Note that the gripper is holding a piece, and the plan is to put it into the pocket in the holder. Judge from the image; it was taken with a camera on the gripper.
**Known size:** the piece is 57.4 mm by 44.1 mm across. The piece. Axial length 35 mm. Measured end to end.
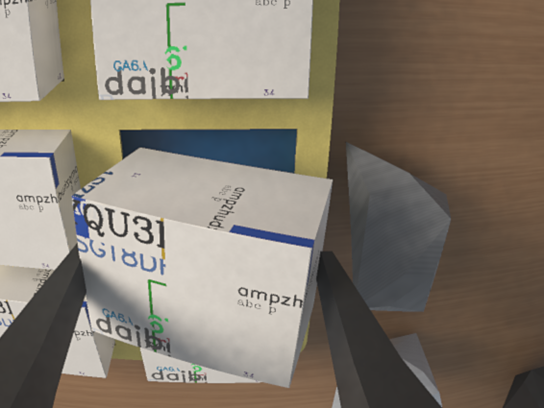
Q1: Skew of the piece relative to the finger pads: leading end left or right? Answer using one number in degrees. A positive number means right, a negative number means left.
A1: +18
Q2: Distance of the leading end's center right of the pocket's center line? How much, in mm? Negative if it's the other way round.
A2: +6.6
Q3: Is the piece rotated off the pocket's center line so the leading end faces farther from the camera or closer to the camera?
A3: farther
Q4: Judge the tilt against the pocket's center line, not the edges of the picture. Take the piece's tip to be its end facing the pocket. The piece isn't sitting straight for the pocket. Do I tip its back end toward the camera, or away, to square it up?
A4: Away
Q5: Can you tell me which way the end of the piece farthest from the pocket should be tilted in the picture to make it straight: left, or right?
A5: Right
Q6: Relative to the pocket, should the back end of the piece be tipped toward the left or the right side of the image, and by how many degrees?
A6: Toward the right side, 18 degrees
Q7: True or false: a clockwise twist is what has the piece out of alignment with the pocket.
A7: True
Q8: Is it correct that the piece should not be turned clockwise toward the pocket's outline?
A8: Yes
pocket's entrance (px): (209, 189)
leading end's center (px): (228, 230)
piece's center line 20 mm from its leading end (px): (204, 266)
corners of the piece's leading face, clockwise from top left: (140, 147), (332, 179), (313, 305), (146, 267)
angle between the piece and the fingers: 19 degrees
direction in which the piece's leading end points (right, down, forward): [0.28, -0.29, 0.91]
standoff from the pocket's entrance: 23.6 mm
